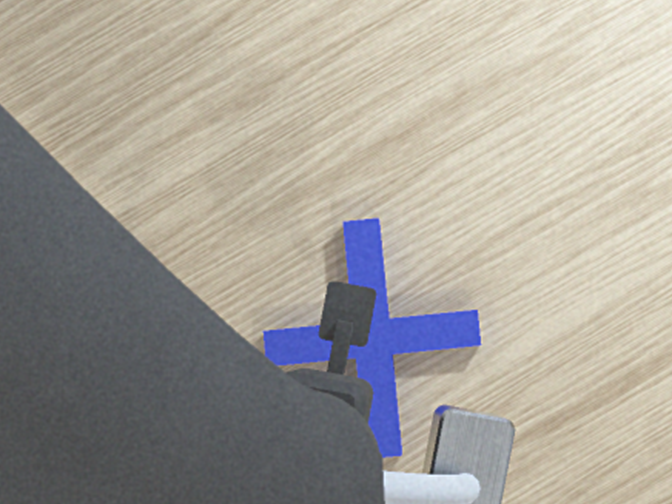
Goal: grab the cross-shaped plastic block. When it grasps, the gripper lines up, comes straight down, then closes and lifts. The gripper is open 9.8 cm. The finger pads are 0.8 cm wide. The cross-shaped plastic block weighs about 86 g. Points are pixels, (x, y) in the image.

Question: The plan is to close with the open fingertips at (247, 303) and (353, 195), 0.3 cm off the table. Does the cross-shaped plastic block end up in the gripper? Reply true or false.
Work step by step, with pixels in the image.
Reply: Way in: clear.
Between the pads: nothing. They close 0.5 cm to the side of it.
Answer: false
